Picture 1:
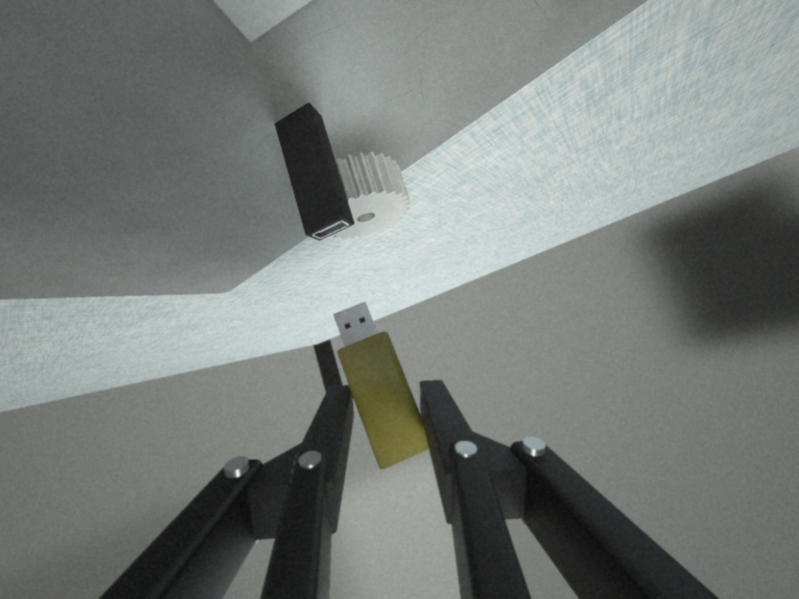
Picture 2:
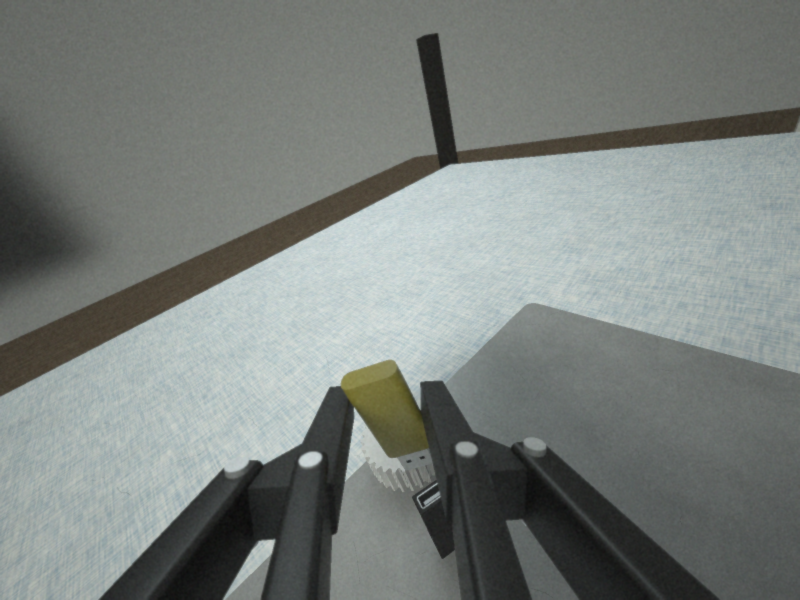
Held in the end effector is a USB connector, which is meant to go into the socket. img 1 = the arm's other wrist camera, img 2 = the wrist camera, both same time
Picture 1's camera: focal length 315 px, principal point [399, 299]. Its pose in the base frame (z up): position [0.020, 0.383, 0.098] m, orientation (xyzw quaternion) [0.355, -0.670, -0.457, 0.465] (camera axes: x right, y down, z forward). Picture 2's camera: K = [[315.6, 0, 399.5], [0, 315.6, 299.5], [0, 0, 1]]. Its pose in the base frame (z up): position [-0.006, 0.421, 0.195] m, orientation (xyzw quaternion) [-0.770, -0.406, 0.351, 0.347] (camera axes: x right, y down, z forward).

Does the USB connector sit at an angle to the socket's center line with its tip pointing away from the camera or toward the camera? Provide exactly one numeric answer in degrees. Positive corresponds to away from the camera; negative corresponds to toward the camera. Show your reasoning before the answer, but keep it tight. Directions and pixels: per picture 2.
Tip at [419, 461]
50 mm back along its center line: [370, 377]
If it were straight, that would be at [382, 371]
The difference has a component of 0.9 px toward the camera
At about 2.22 px/mm, that's 0.9 / 2.22 = 0.4 mm
Its tail end leans asin(0.4 / 50) = 0° that way
Final answer: 0

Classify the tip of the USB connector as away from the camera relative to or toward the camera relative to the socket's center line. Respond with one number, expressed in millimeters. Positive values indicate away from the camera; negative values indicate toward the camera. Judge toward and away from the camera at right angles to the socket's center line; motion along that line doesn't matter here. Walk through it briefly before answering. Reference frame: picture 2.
Picture 2: tip at [419, 461], socket at [432, 494]
Picture 1: tip at [349, 308], socket at [330, 230]
Let g be the gap along the axis, d the offset away from picture 2's camera, and s the offset to the right in picture 2
s ≈ 0.4 mm
In picture 2 it looks 11.8 mm out along the axis: 0.46 g + 0.89 d = 11.8
In picture 1 it looks 27.4 mm out along the axis: 0.91 g + 0.39 d + 0.12 s = 27.4
Solving: g = 31.3 mm, d = -2.9 mm
Final answer: -2.9

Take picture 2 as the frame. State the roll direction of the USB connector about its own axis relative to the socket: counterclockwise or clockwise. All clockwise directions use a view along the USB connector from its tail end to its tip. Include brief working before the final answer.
Across its tip, its midline runs from [404, 465] to [434, 457]
Matched to the socket, that would run from [406, 470] to [432, 452]
So it's rolled about 22° clockwise
Final answer: Clockwise
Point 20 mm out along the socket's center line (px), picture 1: [345, 279]
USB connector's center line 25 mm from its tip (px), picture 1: [375, 376]
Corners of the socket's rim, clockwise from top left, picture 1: [313, 234], [341, 221], [348, 225], [320, 238]
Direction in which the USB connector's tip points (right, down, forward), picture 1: [-0.37, -0.91, 0.17]
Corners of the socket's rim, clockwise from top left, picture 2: [417, 497], [440, 481], [446, 491], [422, 507]
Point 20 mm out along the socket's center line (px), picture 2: [422, 470]
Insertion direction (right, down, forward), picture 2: [0.26, 0.82, 0.51]
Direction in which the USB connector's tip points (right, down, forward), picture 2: [0.33, 0.78, 0.53]
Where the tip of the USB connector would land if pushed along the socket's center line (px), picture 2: [435, 500]
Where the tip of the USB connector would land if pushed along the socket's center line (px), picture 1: [326, 227]

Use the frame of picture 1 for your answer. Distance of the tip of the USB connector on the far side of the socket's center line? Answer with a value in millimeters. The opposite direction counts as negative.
-2.8

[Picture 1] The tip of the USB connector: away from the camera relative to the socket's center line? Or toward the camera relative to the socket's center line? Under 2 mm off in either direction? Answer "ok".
Toward
